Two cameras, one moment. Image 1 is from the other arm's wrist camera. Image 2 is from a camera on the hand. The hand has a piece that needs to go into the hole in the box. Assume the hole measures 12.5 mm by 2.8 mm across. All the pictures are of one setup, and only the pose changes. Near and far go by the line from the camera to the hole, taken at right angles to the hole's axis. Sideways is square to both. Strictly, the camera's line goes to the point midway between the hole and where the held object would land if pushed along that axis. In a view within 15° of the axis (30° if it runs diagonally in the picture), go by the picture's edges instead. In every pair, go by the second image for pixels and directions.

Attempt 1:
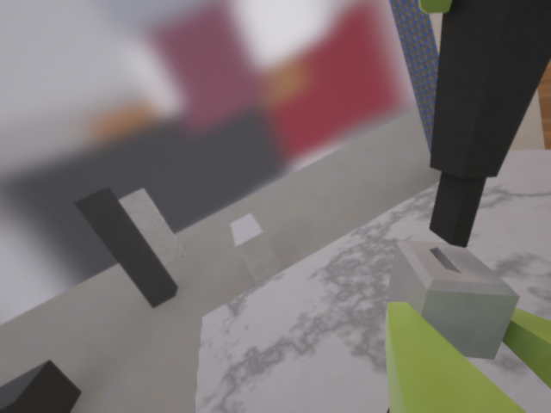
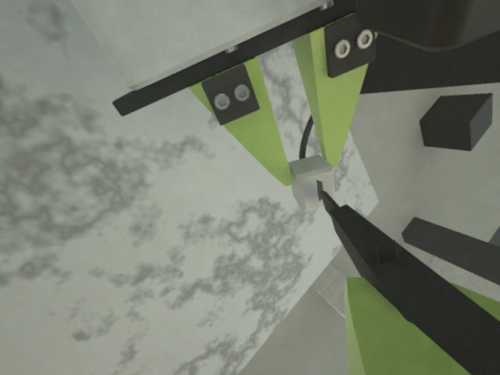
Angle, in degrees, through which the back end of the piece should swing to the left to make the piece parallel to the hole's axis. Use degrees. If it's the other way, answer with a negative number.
0
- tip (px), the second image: (324, 198)
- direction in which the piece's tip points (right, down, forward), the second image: [-0.09, -0.43, 0.90]

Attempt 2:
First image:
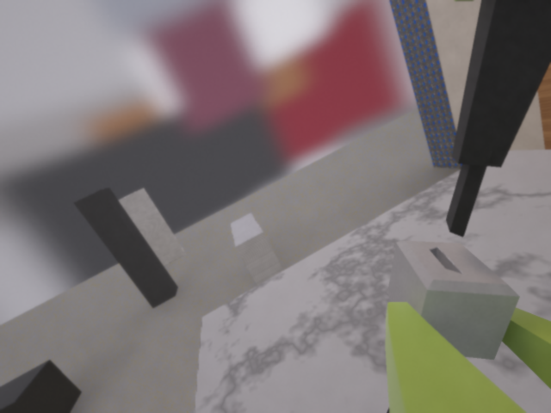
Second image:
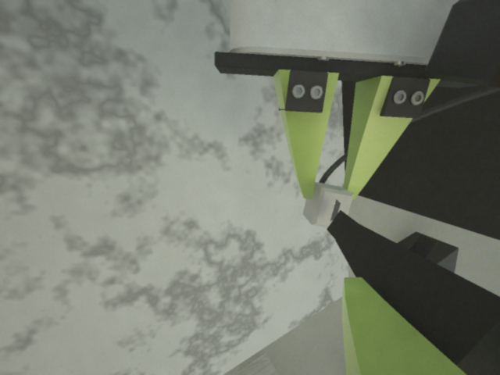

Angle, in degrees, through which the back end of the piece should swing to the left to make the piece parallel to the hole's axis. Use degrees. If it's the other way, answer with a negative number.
-2
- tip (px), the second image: (335, 220)
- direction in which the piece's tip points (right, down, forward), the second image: [0.01, -0.19, 0.98]

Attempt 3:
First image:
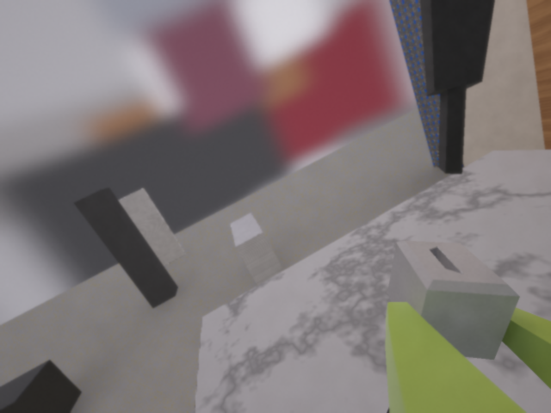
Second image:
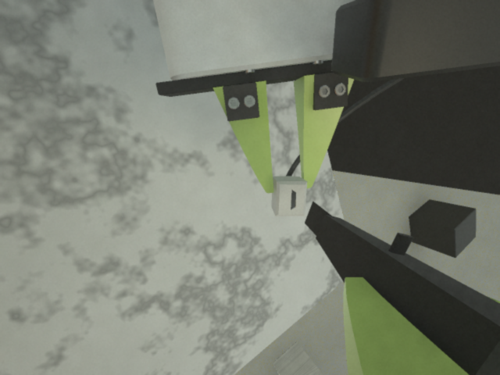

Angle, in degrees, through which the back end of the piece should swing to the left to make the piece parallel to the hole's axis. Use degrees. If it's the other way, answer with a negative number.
8
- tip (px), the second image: (310, 212)
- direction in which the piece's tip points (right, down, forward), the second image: [-0.17, -0.29, 0.94]
